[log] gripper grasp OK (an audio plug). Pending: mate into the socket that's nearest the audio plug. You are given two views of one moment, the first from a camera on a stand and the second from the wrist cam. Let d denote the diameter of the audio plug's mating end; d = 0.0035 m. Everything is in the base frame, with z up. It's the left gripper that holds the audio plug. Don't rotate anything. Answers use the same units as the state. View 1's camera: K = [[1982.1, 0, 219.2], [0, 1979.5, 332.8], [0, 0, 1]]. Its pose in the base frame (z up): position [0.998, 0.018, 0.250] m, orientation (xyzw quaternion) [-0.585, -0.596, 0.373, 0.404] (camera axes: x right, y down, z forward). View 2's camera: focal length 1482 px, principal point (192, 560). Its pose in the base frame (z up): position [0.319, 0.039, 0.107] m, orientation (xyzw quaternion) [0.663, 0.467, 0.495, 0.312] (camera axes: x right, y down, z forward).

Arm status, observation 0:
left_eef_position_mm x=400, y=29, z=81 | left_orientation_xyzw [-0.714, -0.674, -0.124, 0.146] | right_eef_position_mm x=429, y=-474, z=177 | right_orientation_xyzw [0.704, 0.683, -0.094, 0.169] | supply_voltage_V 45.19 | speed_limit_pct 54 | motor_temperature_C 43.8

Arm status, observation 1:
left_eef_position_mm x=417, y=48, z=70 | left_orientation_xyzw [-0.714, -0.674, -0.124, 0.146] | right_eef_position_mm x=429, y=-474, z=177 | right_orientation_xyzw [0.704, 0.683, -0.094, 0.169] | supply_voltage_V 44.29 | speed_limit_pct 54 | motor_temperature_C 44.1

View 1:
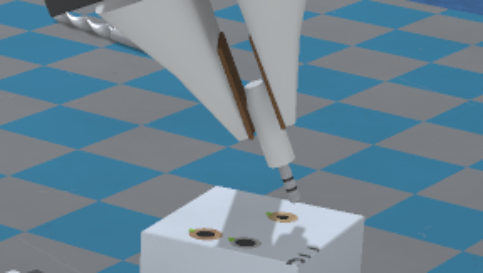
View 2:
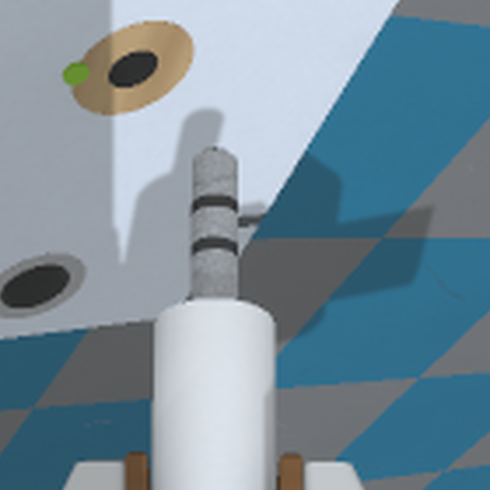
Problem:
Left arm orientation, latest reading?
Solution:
[-0.714, -0.674, -0.124, 0.146]

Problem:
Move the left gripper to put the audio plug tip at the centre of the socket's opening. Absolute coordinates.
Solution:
x=413, y=44, z=63

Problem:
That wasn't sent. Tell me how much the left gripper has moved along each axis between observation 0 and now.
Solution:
x=17, y=19, z=-11
